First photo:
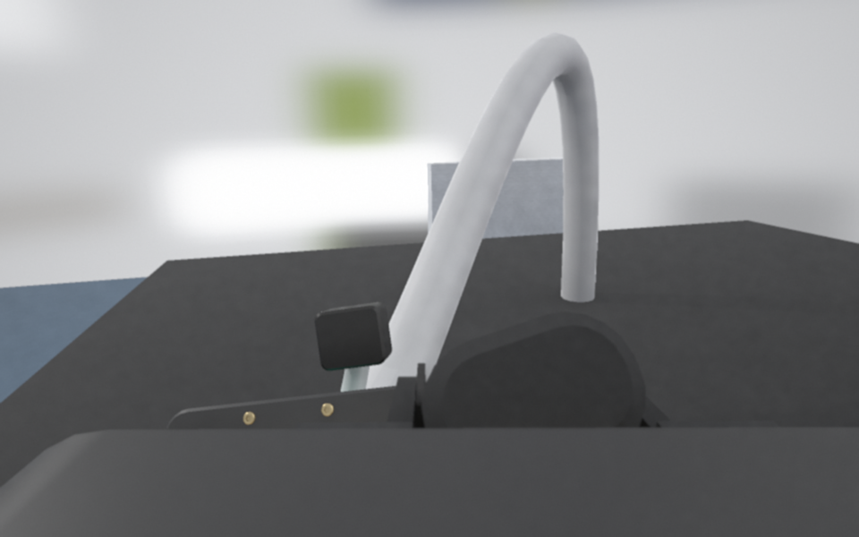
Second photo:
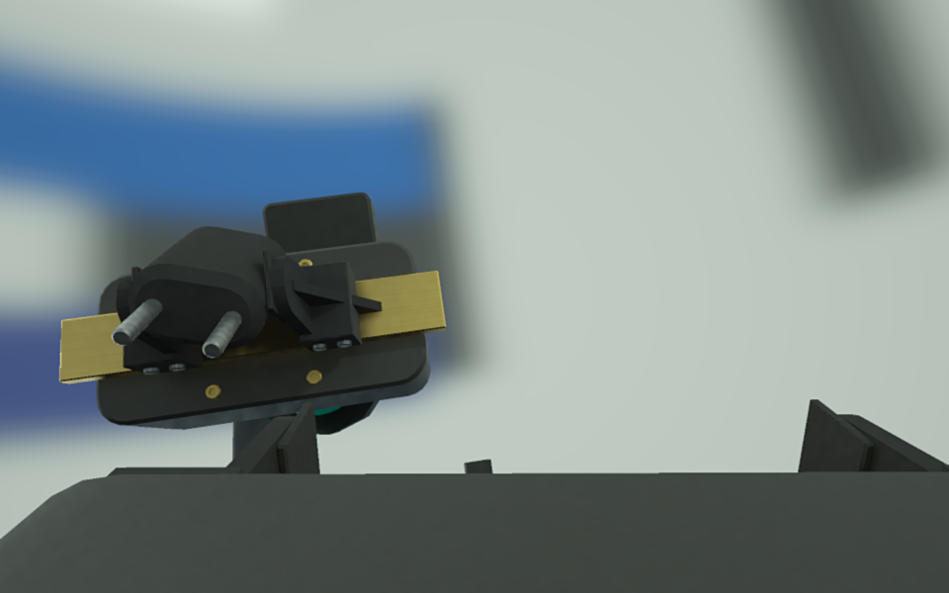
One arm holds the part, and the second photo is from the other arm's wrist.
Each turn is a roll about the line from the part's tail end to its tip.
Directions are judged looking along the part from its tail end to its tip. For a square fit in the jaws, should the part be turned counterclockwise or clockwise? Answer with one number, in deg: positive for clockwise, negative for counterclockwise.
19

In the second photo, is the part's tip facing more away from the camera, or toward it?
toward

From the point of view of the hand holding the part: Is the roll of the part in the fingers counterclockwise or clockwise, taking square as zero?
counterclockwise

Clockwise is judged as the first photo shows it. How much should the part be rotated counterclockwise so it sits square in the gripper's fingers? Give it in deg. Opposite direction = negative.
-19

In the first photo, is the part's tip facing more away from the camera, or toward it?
away
